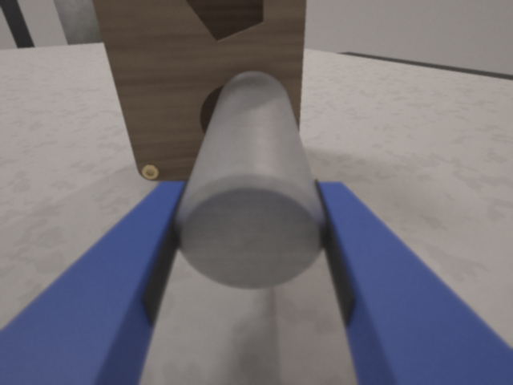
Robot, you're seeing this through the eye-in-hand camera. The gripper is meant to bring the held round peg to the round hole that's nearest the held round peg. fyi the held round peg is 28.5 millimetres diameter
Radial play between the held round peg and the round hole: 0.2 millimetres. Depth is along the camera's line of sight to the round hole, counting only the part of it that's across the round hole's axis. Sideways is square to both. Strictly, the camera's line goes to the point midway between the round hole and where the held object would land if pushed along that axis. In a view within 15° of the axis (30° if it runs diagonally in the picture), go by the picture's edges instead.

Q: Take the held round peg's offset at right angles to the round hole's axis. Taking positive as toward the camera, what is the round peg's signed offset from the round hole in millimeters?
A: +2.2 mm
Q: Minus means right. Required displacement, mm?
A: 8.7 mm
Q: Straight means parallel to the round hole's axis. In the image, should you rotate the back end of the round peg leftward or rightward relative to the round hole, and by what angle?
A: Rightward, 9°
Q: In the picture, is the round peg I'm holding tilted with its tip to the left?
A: No
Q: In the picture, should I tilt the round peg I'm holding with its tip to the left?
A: Yes
